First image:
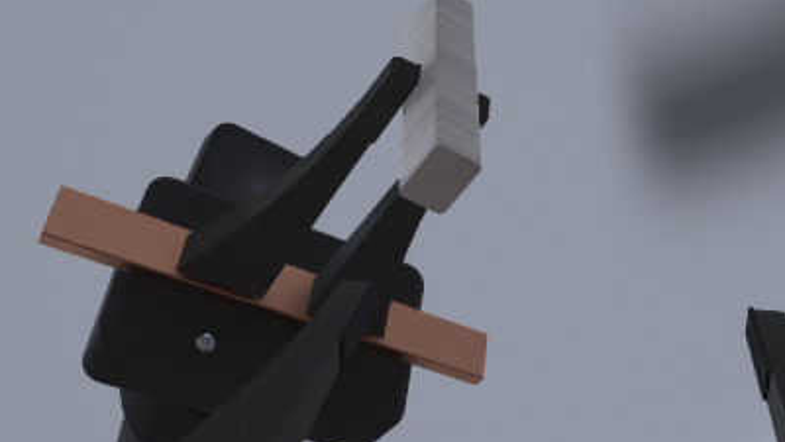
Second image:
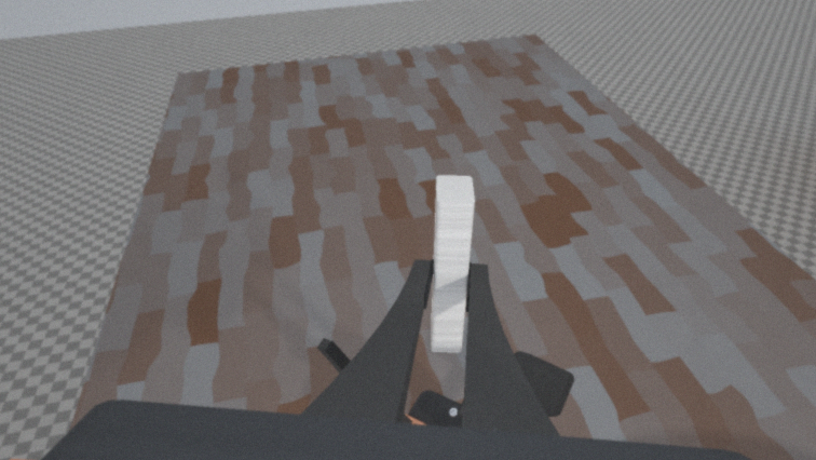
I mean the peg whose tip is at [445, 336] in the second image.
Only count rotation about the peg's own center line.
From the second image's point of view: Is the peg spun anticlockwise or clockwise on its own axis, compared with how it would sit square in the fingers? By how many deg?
5.6° anticlockwise

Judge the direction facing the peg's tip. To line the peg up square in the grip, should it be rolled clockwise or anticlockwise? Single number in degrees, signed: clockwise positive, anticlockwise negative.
-5.6
